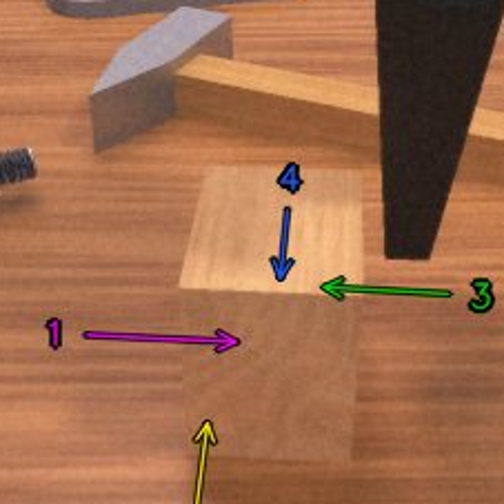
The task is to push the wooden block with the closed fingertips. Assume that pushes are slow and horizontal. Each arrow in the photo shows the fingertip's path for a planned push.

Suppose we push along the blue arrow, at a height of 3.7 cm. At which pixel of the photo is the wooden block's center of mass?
(276, 310)

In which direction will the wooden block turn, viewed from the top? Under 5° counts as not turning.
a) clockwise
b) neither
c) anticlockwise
b
